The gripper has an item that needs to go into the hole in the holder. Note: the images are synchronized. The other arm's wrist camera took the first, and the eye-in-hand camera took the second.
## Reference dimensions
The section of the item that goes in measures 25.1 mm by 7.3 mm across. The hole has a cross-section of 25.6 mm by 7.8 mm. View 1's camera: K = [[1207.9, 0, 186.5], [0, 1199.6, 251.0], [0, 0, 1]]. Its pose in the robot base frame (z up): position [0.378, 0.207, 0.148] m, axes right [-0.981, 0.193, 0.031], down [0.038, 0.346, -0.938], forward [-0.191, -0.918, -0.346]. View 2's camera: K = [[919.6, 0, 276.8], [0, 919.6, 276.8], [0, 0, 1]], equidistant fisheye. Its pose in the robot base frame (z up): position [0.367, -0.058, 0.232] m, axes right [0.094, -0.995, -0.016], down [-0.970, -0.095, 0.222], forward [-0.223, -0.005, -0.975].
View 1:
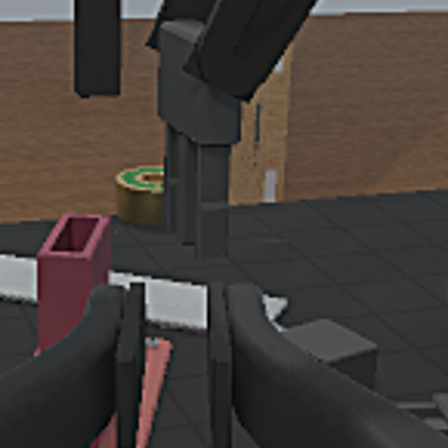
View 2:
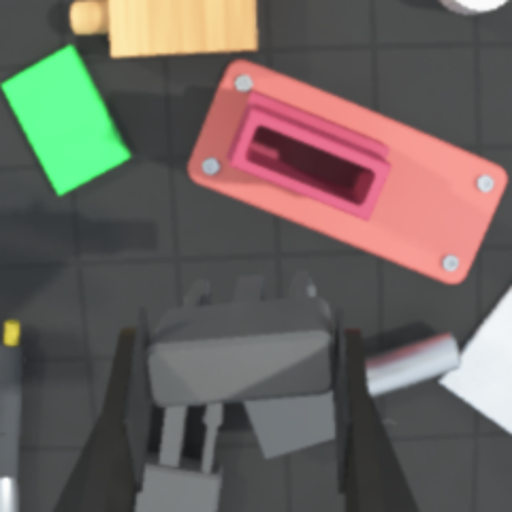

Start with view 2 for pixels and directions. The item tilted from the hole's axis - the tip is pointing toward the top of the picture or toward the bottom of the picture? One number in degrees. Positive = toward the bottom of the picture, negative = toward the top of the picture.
0.0

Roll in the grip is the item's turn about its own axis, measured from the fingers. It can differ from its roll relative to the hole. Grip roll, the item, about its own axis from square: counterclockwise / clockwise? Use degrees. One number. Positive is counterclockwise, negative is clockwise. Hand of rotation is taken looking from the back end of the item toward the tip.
5.4

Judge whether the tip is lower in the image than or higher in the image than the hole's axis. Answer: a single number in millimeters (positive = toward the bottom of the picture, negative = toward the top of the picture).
25.8

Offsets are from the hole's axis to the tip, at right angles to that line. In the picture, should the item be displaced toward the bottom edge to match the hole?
No

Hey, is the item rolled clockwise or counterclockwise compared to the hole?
counterclockwise

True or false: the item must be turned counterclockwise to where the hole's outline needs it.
False
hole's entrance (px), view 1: [75, 233]
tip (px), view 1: [193, 241]
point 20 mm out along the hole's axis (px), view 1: [75, 153]
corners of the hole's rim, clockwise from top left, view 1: [69, 216], [100, 217], [82, 253], [48, 251]
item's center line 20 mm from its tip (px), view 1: [196, 160]
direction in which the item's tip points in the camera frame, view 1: [-0.03, 0.94, 0.35]
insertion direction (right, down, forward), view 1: [-0.03, 0.94, 0.35]
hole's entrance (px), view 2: [310, 165]
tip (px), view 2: [253, 292]
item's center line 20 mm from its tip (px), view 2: [248, 319]
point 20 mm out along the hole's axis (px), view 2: [312, 177]
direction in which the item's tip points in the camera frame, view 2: [0.02, -0.22, 0.97]
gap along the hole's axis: 0.2 mm
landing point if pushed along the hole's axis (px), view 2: [253, 292]
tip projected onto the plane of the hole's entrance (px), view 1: [193, 242]
